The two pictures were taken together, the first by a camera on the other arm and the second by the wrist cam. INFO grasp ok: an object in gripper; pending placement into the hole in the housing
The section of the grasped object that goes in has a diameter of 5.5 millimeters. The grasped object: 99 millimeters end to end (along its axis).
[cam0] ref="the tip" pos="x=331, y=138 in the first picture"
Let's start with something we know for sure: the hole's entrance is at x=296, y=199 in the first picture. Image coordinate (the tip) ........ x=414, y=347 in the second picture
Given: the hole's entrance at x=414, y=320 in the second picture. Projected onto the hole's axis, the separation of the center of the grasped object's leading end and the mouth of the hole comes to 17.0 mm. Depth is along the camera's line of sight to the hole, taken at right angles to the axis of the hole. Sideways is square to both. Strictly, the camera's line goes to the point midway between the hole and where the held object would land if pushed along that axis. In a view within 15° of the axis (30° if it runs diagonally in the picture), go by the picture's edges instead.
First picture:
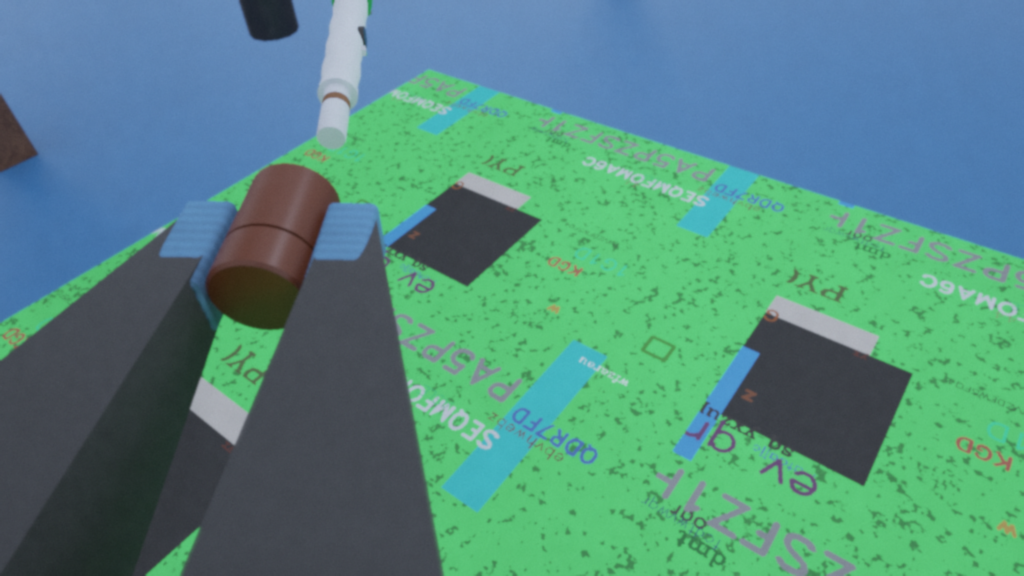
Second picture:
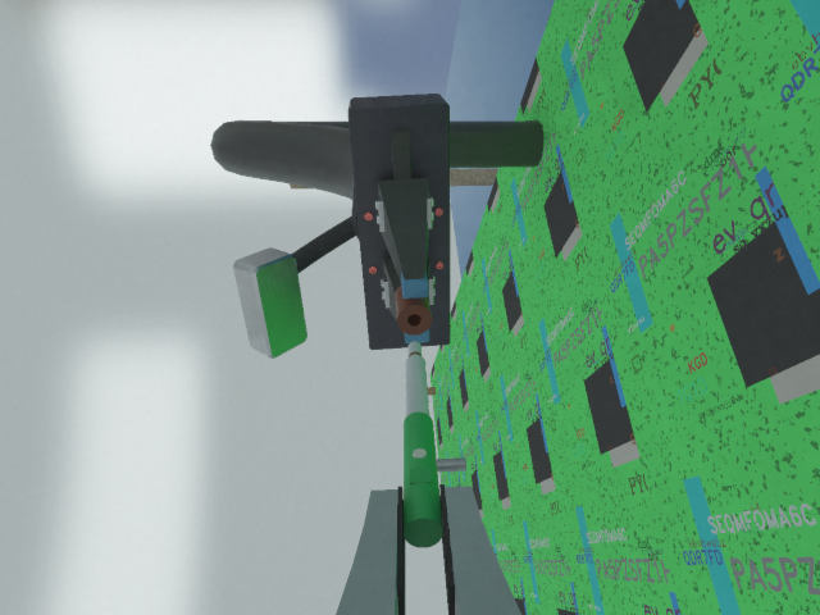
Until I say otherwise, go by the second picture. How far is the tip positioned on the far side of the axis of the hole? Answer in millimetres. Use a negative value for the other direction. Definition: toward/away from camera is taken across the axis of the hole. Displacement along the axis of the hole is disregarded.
2.7

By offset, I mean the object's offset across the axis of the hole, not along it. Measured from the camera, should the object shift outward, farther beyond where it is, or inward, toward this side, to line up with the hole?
Inward

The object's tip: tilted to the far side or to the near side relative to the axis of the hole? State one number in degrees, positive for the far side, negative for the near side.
6

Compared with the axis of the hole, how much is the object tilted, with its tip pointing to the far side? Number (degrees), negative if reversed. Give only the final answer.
6

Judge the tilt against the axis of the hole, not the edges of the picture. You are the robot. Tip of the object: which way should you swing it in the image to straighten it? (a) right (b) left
b
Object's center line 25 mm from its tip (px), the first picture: x=341, y=67
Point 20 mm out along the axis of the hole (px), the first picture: x=321, y=135
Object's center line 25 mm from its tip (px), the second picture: x=416, y=377
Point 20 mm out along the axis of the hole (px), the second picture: x=418, y=345
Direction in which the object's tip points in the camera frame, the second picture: [-0.01, -0.39, 0.92]
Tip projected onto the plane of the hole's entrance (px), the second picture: x=411, y=326
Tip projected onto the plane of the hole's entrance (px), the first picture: x=310, y=193
